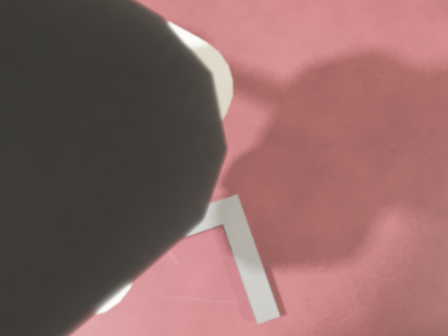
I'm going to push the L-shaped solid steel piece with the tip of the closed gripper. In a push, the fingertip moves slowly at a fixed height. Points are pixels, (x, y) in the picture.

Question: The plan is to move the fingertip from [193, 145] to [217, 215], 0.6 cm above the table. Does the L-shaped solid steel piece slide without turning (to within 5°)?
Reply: Yes

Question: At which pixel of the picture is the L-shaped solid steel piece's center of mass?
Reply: [228, 246]

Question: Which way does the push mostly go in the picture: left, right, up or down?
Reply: down
